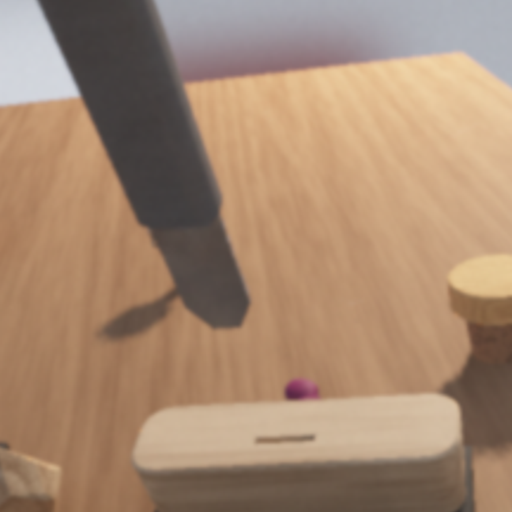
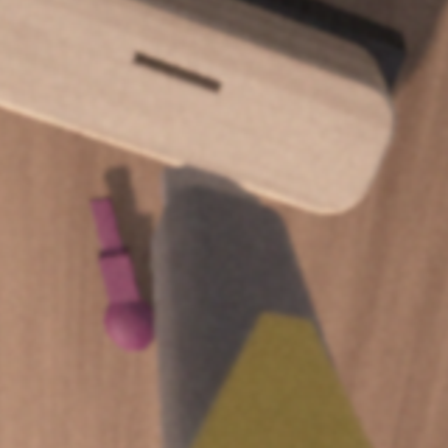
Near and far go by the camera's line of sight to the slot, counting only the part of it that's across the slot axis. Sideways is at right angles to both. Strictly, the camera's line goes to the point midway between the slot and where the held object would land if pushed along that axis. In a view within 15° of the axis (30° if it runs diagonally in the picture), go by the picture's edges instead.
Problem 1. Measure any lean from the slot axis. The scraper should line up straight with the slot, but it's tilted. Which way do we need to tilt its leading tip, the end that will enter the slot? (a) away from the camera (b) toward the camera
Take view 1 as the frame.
b
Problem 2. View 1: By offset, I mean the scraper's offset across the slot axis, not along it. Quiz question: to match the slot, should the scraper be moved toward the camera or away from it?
Toward it
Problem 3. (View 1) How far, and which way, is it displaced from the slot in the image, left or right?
5.2 mm left
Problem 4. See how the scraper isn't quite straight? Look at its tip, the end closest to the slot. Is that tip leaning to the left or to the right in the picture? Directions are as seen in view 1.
Right
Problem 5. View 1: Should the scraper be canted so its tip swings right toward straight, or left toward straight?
Left
